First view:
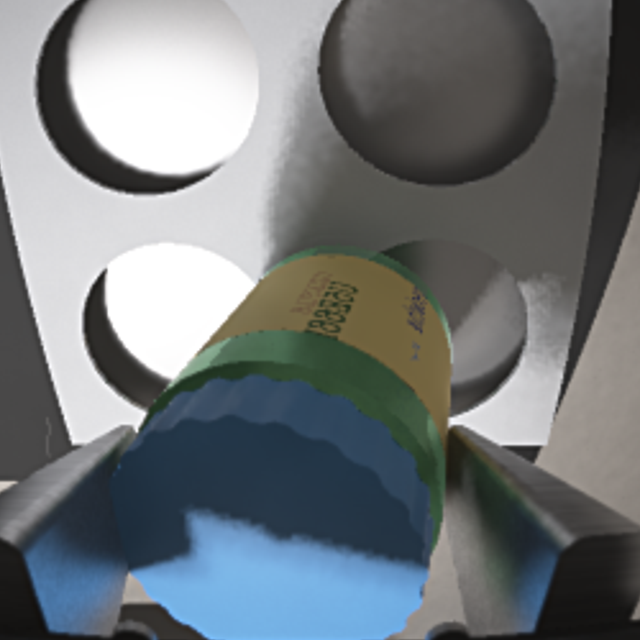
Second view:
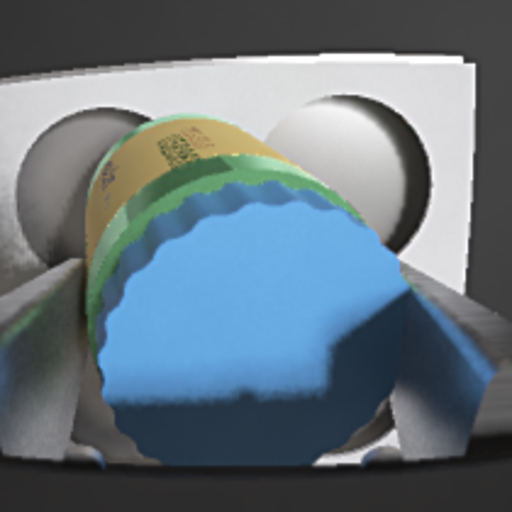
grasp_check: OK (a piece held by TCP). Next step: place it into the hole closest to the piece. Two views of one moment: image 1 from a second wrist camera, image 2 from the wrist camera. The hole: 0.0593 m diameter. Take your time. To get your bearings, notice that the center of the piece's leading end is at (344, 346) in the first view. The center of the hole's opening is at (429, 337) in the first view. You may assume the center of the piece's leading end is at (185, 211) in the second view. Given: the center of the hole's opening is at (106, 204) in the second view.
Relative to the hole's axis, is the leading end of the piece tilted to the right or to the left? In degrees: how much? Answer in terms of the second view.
Left, 10.3°
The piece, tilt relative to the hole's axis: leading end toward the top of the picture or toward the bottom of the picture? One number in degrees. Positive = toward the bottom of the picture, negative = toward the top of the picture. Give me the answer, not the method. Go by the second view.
-3.6
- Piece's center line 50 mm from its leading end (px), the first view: (302, 450)
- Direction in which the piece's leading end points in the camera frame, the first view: [0.24, -0.52, 0.82]
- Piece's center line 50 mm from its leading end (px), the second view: (224, 282)
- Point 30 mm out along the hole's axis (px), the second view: (89, 231)
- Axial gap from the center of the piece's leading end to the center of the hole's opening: 8 mm
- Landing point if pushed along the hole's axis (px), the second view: (186, 204)
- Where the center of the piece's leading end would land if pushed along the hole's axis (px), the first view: (344, 331)
